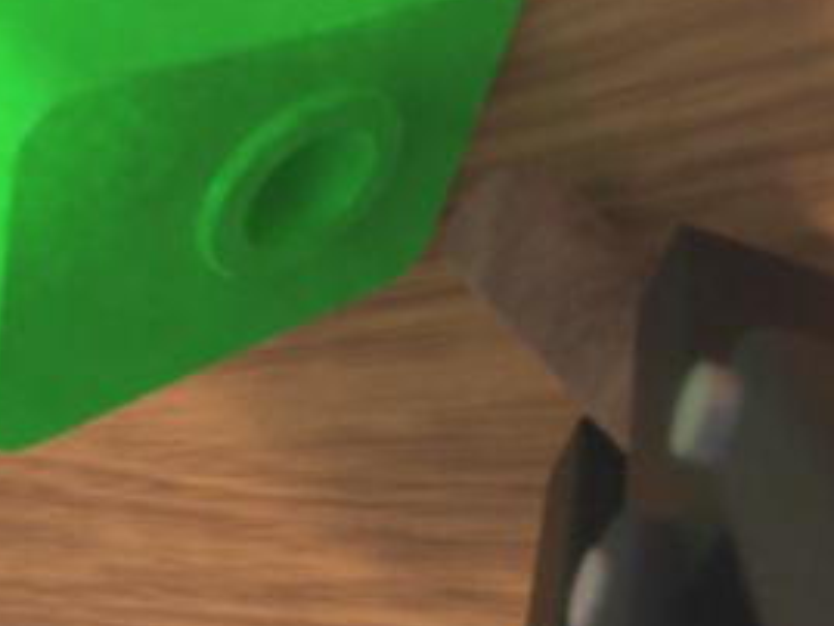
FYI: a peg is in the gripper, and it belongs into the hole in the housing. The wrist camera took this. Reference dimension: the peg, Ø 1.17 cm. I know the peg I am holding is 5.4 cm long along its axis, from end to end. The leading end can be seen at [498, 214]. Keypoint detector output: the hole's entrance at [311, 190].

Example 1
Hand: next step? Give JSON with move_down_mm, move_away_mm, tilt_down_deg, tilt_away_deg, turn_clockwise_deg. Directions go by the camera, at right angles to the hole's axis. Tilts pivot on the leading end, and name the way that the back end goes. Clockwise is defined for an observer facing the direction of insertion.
{"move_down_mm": 9.1, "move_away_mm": -9.3, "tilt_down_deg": -2, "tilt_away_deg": 6, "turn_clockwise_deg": 0}
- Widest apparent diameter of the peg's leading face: 140 px
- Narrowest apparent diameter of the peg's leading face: 68 px
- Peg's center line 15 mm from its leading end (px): [615, 334]
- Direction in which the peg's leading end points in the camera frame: [-0.67, -0.66, 0.33]
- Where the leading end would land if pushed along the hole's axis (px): [431, 150]
